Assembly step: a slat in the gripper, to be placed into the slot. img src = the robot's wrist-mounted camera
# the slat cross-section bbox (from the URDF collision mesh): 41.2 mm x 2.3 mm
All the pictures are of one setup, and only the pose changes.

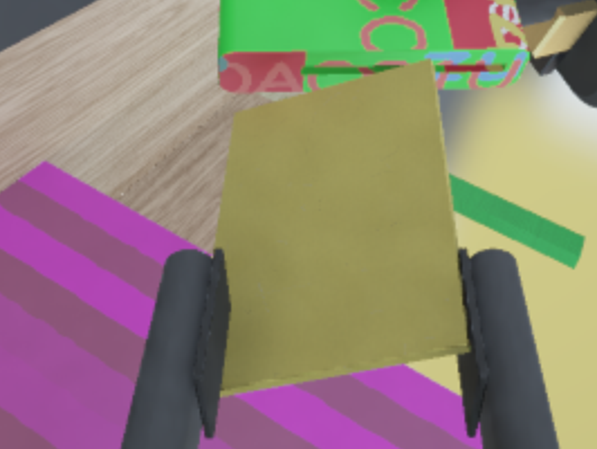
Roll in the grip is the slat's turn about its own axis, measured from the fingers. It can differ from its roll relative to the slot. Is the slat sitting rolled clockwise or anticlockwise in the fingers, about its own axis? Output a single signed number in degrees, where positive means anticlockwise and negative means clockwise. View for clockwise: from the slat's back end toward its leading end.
22

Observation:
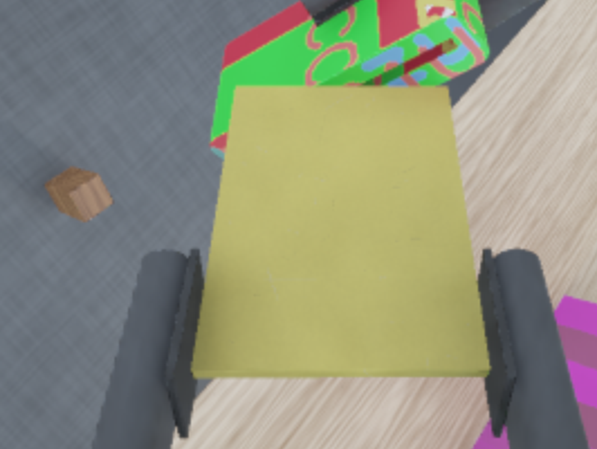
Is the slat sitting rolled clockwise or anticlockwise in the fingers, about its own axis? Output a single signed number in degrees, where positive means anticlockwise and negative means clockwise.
0

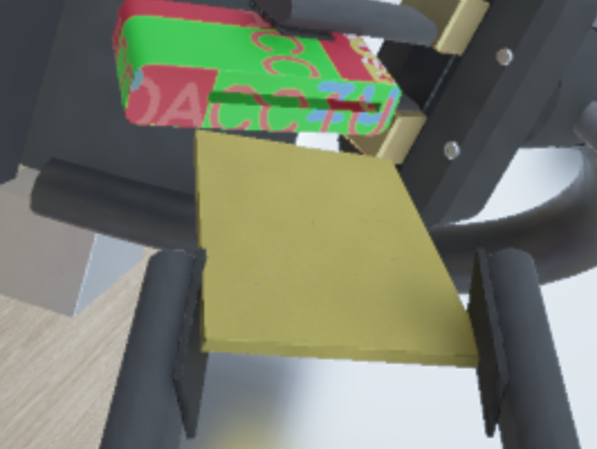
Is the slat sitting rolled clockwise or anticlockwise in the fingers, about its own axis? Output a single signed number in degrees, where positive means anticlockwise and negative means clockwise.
-17

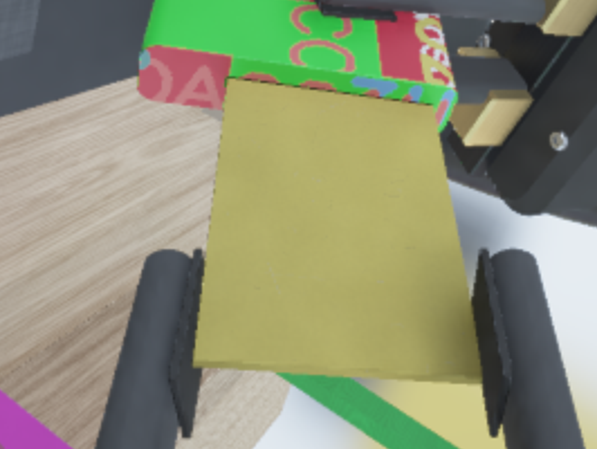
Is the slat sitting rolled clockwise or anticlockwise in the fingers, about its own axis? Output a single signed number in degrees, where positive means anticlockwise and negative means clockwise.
-13

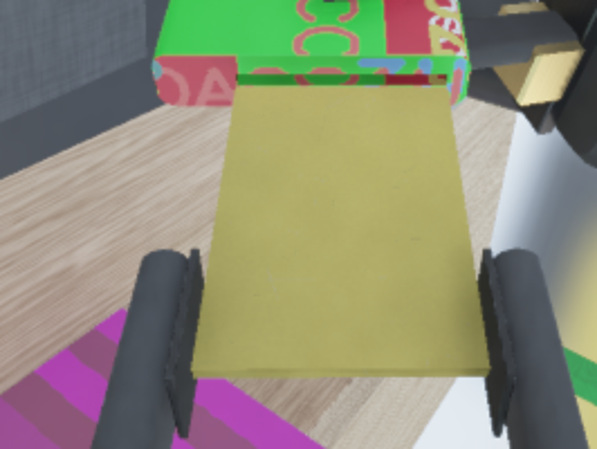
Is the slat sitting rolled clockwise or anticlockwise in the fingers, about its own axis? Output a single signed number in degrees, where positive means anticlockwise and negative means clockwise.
0

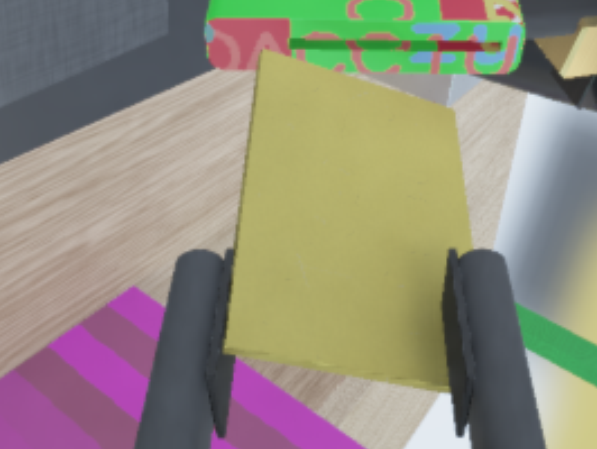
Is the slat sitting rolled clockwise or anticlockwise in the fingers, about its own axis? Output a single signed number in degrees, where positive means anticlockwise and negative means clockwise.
-25

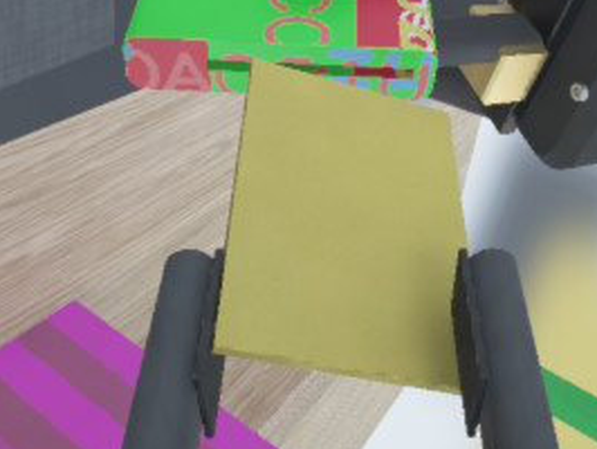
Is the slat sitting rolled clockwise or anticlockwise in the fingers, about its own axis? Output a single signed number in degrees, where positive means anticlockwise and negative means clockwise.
-22
